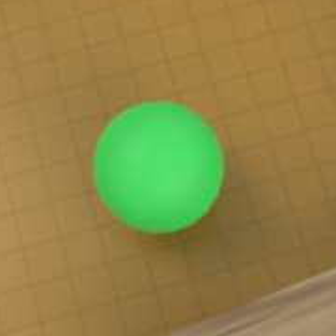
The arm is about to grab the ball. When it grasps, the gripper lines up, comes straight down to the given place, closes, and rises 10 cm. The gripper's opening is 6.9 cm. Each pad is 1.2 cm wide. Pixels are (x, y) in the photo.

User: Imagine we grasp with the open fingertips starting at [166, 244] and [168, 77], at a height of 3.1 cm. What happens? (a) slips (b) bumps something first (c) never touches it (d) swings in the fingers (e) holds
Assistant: e
